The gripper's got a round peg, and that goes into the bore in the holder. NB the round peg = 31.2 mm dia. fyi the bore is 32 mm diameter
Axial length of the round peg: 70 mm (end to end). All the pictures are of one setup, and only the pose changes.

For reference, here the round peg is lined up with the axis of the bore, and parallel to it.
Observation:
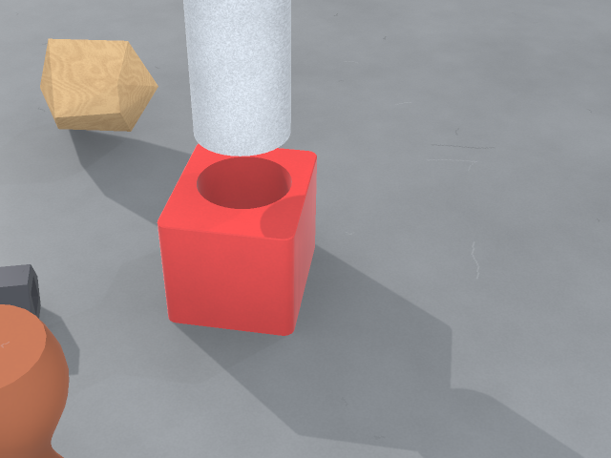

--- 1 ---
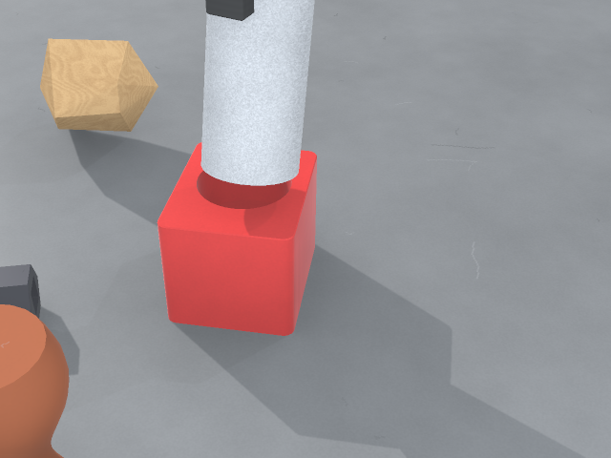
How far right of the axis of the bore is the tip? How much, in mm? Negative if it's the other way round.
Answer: 2.1

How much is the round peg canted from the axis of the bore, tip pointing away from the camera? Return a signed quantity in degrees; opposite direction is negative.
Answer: -11

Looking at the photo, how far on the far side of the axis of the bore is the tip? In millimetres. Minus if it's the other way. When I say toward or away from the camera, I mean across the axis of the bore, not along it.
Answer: -8.9

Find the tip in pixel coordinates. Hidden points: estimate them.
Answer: (250, 166)
